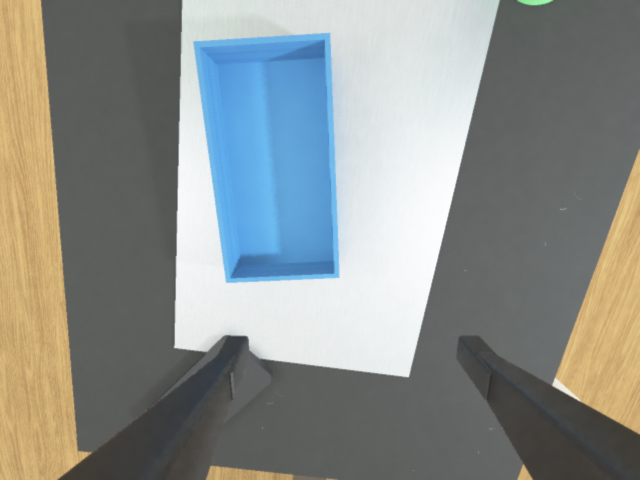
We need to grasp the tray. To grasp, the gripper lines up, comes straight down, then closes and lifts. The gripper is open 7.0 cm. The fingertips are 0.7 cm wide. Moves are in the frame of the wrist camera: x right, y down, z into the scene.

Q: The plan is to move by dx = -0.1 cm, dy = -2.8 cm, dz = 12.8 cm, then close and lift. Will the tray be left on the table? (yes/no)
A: yes

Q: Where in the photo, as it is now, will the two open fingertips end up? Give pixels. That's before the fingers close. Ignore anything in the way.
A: [288, 250] and [378, 250]
